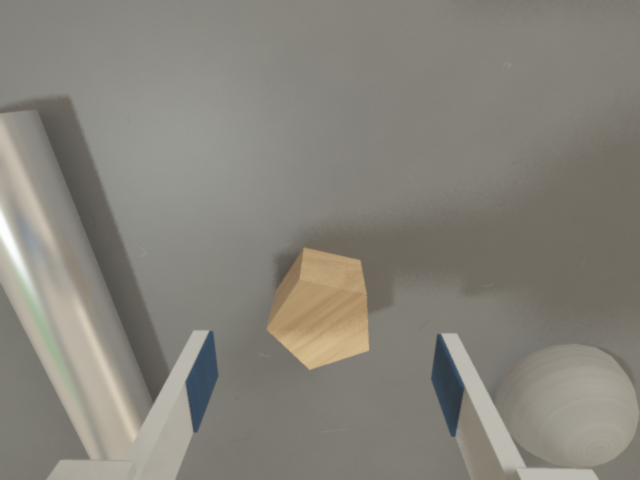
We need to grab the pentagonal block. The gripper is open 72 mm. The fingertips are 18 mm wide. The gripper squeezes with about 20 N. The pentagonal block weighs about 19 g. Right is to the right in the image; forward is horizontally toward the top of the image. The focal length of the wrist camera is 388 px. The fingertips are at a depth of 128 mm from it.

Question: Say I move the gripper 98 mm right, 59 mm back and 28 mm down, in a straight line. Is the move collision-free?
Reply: No.

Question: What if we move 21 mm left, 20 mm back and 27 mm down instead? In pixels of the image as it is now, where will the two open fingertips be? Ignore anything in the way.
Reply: (187, 350) and (360, 353)

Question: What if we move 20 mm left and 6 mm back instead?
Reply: (159, 367) and (371, 370)

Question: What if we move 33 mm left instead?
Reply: (118, 352) and (334, 355)

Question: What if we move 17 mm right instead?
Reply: (268, 354) and (486, 357)

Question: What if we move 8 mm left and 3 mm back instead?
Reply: (191, 359) and (407, 362)
